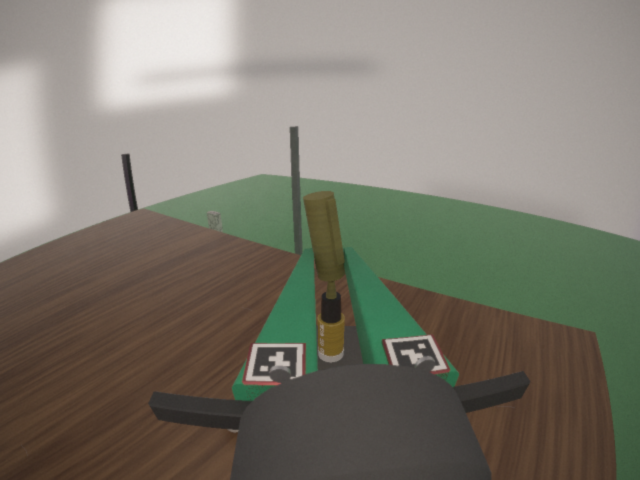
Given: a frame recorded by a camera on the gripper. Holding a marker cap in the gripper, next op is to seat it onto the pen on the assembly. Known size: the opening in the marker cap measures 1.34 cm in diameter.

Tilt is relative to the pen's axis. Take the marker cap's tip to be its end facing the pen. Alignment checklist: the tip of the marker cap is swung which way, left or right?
right
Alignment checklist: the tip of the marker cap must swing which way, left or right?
left
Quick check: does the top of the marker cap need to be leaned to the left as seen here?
No.
